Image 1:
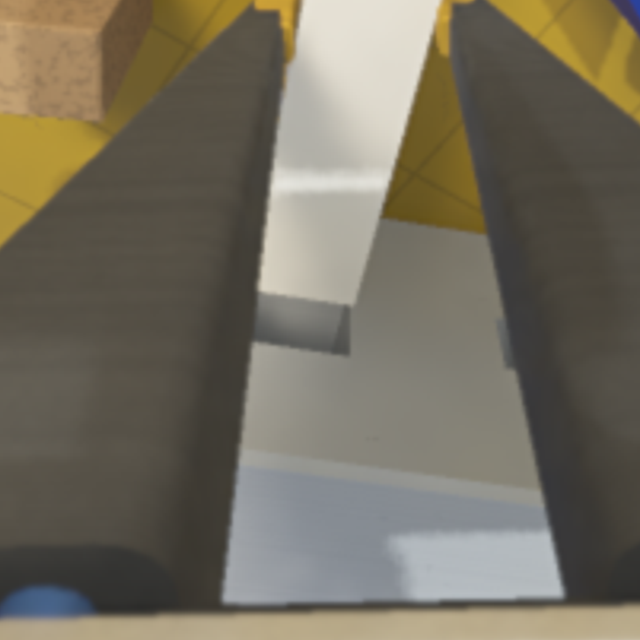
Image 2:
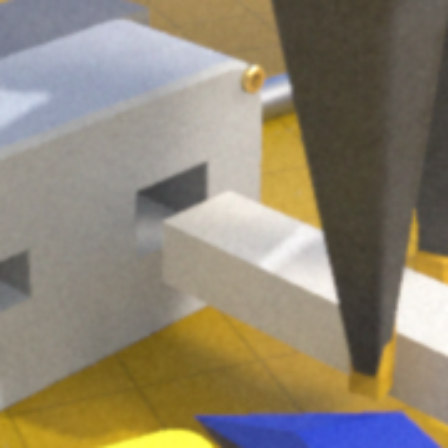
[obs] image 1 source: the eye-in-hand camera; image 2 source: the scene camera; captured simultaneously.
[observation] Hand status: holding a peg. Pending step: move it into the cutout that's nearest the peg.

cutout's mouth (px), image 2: [172, 209]
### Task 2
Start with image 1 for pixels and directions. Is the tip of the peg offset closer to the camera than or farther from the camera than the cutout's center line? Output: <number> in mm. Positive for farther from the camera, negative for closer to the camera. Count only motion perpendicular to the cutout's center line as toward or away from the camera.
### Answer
4
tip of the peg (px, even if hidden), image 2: [193, 234]
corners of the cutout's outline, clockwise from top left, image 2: [135, 191], [207, 160], [208, 226], [137, 259]
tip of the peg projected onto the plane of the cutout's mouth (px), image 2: [173, 225]
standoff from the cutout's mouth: 6 mm
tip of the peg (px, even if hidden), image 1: [300, 270]
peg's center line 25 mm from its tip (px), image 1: [324, 171]
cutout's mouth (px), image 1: [293, 310]
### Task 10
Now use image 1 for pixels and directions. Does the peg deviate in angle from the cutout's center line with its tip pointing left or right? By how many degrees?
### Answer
0°
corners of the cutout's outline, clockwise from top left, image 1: [242, 268], [349, 285], [350, 356], [231, 338]
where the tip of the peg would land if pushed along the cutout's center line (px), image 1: [295, 294]
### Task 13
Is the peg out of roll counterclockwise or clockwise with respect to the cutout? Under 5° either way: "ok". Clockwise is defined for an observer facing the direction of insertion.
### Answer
ok
